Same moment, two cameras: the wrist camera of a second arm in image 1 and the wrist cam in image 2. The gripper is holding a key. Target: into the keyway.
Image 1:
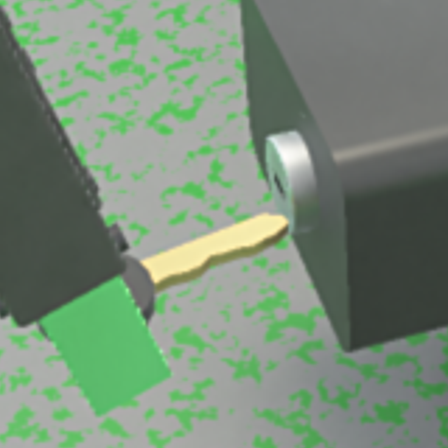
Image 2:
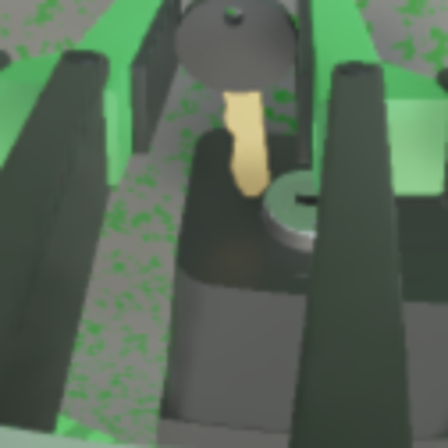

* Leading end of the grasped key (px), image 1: [285, 224]
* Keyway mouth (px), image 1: [279, 185]
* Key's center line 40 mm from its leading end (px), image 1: [83, 303]
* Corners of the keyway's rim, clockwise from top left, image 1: [273, 168], [284, 191], [285, 203], [274, 180]
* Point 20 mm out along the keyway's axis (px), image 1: [177, 209]
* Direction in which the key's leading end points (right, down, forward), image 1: [0.88, -0.28, 0.38]
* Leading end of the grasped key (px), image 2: [252, 191]
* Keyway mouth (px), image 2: [311, 201]
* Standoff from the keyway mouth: 2.3 mm
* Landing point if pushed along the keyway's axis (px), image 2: [250, 198]
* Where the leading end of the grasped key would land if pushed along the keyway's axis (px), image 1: [297, 221]
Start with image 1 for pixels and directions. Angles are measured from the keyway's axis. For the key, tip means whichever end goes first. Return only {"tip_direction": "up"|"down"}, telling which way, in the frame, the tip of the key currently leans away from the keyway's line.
{"tip_direction": "up"}
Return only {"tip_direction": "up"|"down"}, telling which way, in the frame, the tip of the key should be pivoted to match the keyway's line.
{"tip_direction": "down"}
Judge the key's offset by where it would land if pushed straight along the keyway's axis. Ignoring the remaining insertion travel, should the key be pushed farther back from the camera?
Yes.
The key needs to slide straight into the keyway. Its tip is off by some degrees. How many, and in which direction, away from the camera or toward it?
7 degrees, away from the camera.
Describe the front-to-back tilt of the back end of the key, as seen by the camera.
Leaning toward the camera
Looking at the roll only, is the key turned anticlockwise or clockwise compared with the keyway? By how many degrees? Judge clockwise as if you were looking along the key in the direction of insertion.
Can't tell exactly from this view: probably between 9° clockwise and 21° anticlockwise. I'd look again from closer, or from another side.
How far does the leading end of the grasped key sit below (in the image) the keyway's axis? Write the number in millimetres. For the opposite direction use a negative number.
7.3
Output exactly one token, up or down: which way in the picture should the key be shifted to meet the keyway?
up
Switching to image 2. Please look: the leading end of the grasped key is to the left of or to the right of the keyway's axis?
Left
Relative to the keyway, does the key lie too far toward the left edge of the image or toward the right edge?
It lies too far toward the left edge.
